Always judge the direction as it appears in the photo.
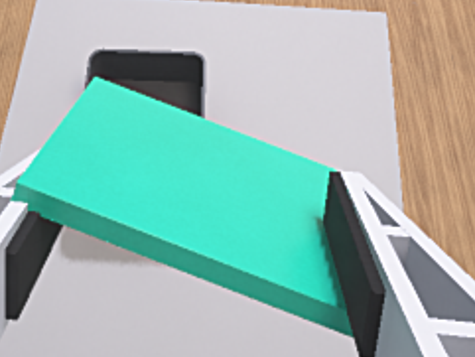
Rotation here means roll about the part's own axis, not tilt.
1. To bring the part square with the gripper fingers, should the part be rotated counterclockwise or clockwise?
Counterclockwise
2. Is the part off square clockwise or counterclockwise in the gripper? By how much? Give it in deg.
17° clockwise
